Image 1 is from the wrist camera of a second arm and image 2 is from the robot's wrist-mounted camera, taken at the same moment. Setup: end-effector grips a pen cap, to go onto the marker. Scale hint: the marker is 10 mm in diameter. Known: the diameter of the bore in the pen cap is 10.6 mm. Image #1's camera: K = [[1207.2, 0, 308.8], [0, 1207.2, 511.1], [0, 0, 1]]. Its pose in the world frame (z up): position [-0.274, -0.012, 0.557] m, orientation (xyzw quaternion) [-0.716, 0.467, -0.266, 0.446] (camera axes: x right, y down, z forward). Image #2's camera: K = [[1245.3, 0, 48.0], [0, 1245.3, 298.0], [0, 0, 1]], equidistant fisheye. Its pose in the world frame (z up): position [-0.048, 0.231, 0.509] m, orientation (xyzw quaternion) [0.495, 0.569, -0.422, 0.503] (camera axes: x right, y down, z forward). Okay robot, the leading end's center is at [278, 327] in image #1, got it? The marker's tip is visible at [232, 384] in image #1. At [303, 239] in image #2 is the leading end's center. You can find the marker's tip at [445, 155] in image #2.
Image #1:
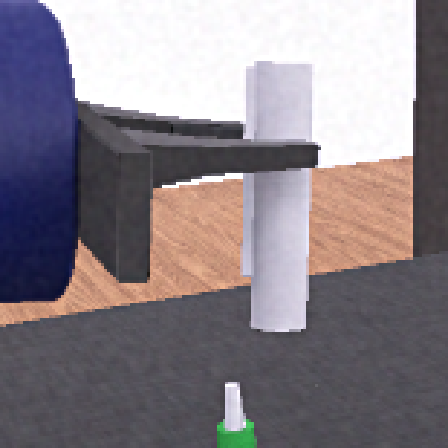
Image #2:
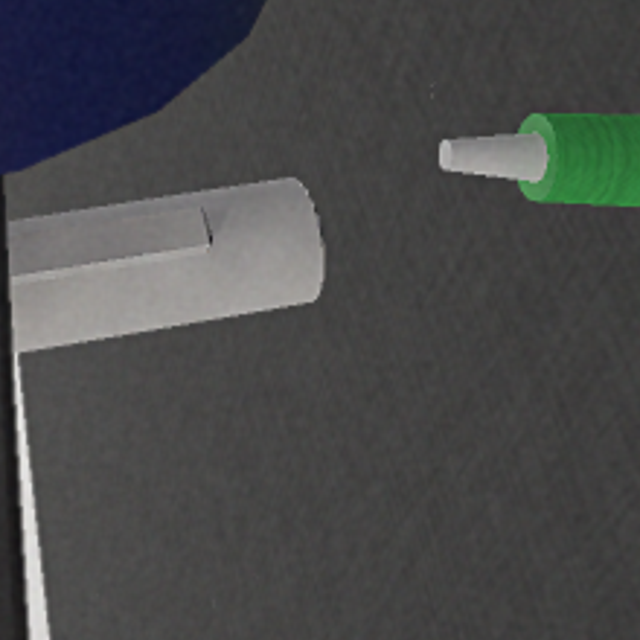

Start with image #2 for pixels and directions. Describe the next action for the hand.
Tilt the pen cap's rear end 8° toward the top of the picture, pivoting on its leading end. Shift the pen cap 8.6 mm toward the top of the picture and 8.8 mm nearer to the camera. Then guide it straight on.
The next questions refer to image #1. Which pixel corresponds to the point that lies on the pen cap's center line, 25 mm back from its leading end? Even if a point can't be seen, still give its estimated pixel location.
[281, 217]
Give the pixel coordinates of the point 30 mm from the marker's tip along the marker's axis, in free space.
[223, 258]
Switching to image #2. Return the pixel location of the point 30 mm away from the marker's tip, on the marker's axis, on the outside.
[150, 150]
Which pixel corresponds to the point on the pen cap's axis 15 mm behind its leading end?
[162, 262]
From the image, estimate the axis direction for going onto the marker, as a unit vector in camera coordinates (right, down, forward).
[0.99, -0.02, 0.14]
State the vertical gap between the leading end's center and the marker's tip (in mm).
11.9
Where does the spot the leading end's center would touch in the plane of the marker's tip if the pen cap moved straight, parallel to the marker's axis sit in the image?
[408, 239]
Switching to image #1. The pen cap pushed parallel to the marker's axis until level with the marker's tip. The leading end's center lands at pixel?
[280, 375]
